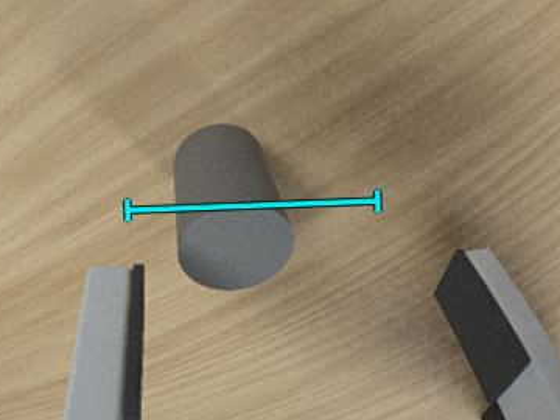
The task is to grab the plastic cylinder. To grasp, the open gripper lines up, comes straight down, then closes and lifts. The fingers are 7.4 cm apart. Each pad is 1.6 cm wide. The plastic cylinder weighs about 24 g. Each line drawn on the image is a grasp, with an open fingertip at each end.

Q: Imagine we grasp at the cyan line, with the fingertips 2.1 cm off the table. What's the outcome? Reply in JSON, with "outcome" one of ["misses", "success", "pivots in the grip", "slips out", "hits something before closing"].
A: {"outcome": "success"}
